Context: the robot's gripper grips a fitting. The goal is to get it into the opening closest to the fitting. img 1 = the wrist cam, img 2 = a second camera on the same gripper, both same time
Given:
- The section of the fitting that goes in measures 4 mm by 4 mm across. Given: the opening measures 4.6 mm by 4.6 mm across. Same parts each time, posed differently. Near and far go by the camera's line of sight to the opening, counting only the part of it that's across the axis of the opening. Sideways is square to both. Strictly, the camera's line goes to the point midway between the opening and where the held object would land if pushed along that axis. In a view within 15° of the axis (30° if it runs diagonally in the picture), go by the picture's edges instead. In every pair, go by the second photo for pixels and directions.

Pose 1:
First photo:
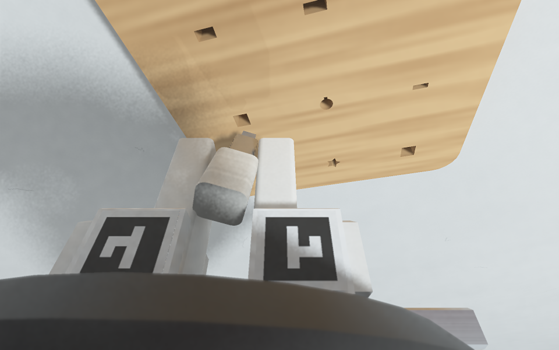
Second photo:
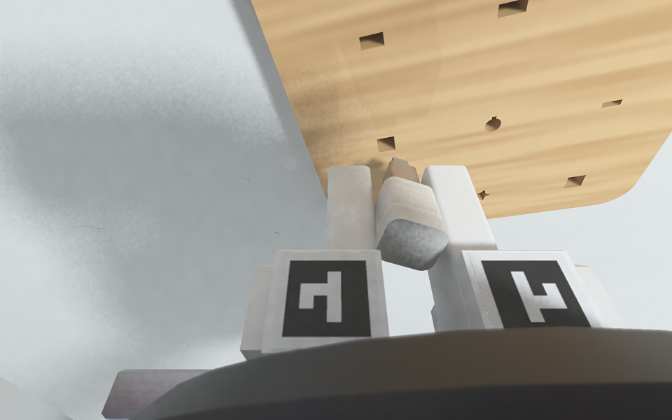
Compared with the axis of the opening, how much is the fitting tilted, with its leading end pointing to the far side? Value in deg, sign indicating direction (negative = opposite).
19
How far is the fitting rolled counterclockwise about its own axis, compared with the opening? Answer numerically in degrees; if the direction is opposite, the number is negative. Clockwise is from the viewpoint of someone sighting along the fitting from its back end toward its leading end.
-28
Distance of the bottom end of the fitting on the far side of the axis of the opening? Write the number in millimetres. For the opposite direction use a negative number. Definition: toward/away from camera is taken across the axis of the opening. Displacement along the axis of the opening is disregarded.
2.1
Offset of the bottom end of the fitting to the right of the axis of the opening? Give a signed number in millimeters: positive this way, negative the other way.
1.9
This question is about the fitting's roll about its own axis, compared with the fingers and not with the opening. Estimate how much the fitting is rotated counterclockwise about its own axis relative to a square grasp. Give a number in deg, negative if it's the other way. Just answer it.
-16
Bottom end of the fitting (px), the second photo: [397, 165]
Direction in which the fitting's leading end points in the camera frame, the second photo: [0.09, -0.53, 0.84]

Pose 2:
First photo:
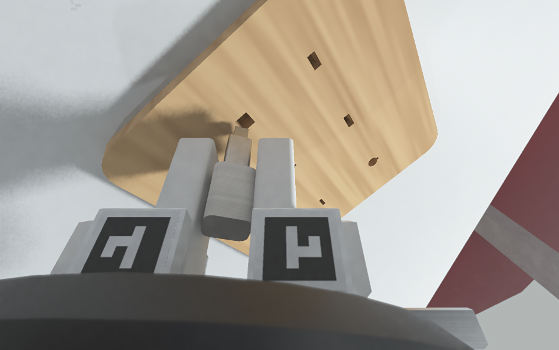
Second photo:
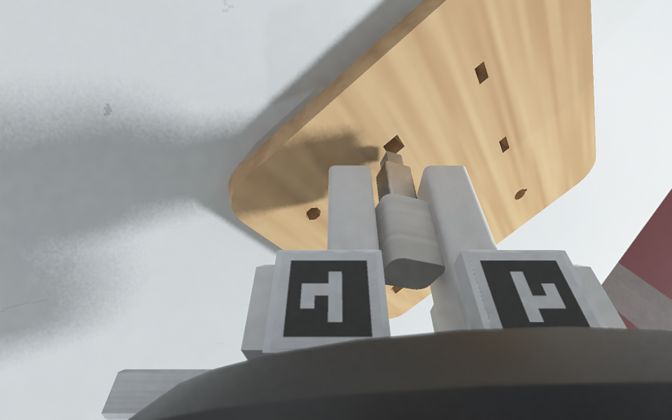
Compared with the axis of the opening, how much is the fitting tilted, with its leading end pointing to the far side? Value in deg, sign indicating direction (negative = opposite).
7
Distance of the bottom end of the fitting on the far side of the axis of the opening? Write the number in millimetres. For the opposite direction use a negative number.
-0.4
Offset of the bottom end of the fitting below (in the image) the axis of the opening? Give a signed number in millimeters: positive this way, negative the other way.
2.8
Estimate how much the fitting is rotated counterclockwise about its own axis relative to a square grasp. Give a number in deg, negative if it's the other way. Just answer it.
-18
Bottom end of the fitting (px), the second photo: [390, 158]
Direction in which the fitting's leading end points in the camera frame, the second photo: [0.00, -0.75, 0.66]
